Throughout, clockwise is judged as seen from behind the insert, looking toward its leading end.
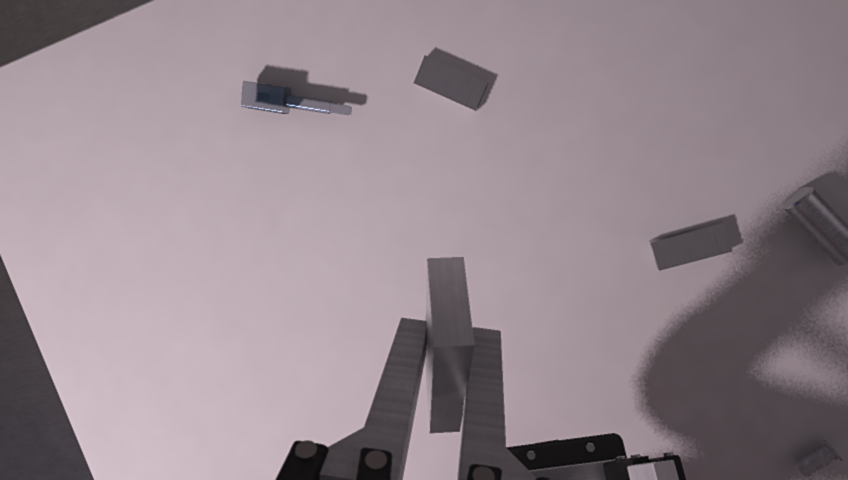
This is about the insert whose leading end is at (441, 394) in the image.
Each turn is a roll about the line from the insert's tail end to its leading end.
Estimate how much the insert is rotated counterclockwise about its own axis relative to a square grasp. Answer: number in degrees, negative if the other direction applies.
12
